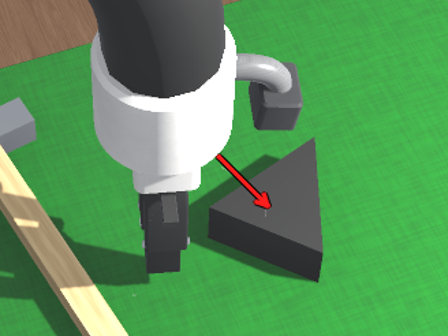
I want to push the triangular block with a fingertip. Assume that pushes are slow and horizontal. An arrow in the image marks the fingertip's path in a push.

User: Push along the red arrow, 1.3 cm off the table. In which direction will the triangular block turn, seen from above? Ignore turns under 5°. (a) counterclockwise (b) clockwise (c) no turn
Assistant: c
